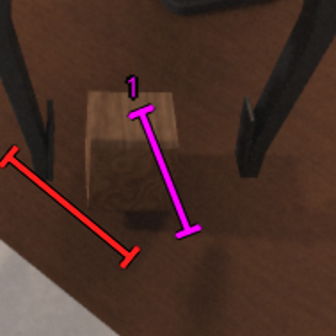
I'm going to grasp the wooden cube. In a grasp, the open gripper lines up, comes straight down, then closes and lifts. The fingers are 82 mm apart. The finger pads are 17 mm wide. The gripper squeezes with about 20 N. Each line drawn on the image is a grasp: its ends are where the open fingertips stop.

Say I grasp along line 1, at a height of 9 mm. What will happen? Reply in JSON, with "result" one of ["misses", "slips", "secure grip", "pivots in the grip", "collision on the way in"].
{"result": "secure grip"}
